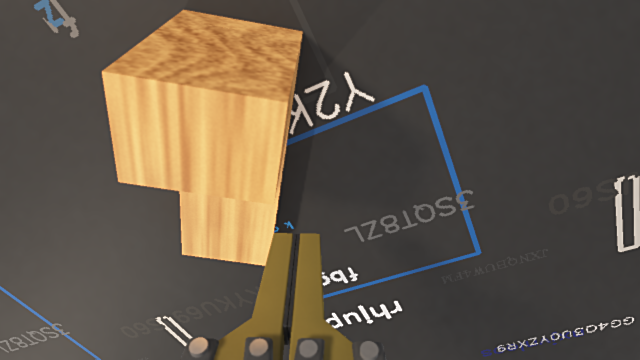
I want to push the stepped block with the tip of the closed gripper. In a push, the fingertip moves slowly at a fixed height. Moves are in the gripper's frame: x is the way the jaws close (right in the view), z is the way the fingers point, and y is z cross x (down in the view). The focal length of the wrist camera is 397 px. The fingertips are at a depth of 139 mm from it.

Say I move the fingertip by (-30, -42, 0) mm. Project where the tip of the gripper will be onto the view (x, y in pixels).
(190, 137)

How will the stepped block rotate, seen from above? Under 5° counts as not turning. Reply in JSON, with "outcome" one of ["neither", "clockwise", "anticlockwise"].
{"outcome": "anticlockwise"}
